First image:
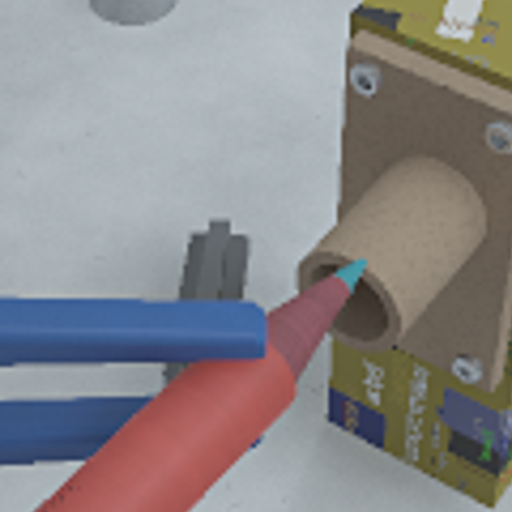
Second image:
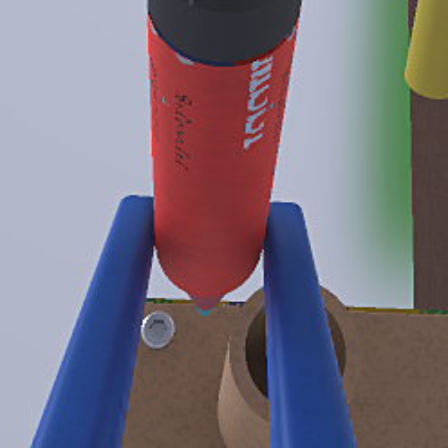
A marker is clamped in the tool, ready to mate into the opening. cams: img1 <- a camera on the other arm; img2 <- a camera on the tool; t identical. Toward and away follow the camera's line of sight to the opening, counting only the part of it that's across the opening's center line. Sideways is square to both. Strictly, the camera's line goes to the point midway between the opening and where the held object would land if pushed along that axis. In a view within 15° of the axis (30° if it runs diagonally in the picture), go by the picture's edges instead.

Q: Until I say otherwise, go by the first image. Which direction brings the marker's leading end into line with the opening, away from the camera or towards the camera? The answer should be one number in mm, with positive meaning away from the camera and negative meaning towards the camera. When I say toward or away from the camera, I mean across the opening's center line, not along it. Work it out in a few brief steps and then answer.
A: The first image: leading end at (363, 261), opening at (347, 303)
The second image: leading end at (204, 311), opening at (295, 350)
Let g be the gap along the axis, d the offset away from the first image's camera, and s the offset to the right in the first image
s ≈ -2.9 mm
In the first image it looks -7.3 mm out along the axis: 0.8 g + 0.59 d = -7.3
In the second image it looks -16.7 mm across the axis (right is positive): 1.0 d + 0.08 s = -16.7
Solving: g = 3.0 mm, d = -16.5 mm
Answer: 16.5
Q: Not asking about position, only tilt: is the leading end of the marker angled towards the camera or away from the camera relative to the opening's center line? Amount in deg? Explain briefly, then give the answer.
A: If it were straight, the marker would be seen about 52° from end-on
It's seen about 51° from end-on
Its rear end leans 52 - 51 = 1° towards the camera, so its leading end points away from the camera
Answer: Away, 1 deg
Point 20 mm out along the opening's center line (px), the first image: (286, 370)
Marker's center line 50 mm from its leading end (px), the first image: (186, 438)
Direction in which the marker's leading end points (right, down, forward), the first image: [0.58, -0.52, 0.63]
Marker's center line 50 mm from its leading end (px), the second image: (212, 185)
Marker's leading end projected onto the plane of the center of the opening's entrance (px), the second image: (204, 317)
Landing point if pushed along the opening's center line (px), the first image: (372, 251)
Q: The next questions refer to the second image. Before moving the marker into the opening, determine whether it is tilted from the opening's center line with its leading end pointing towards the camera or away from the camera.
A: Away
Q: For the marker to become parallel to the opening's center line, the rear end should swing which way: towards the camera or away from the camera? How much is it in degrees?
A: Away, 2 deg
